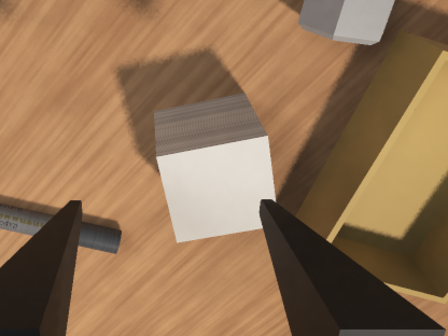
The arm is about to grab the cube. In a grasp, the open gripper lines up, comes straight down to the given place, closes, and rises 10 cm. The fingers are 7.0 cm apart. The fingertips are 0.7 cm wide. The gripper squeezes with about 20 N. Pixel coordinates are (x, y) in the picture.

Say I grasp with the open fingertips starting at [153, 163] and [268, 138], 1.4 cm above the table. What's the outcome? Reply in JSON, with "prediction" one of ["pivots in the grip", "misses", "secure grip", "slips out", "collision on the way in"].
{"prediction": "secure grip"}
